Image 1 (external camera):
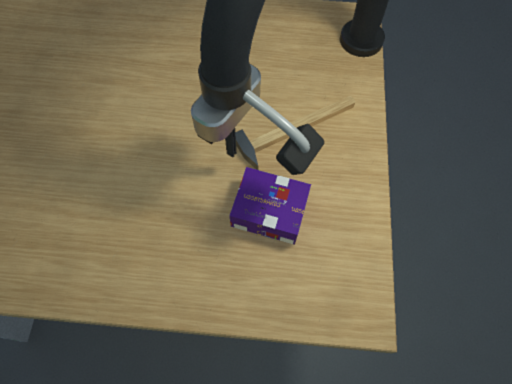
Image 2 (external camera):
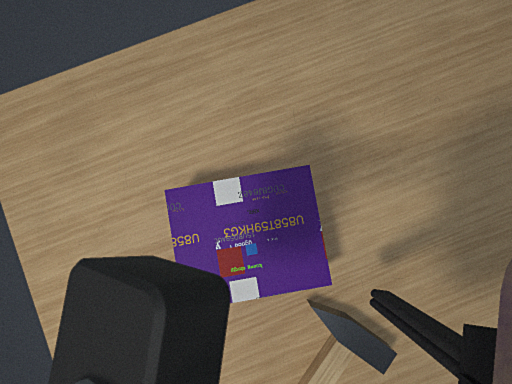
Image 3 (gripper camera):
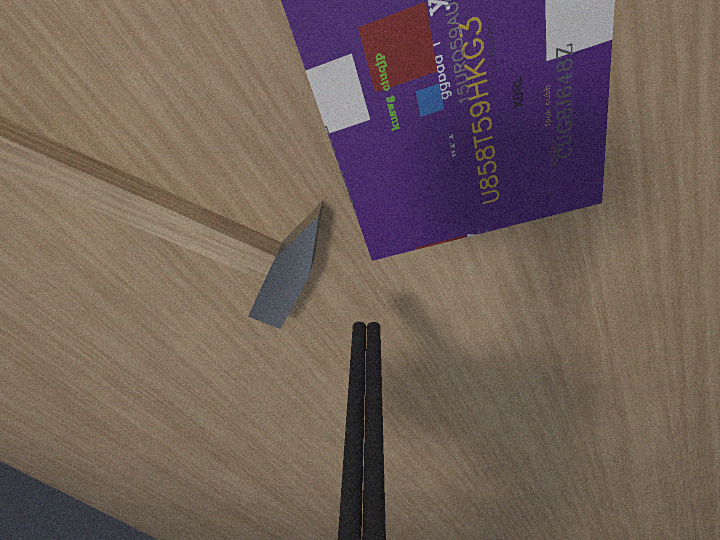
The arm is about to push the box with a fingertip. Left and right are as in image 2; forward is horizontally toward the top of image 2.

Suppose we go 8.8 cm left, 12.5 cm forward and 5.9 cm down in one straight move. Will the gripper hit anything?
Yes.
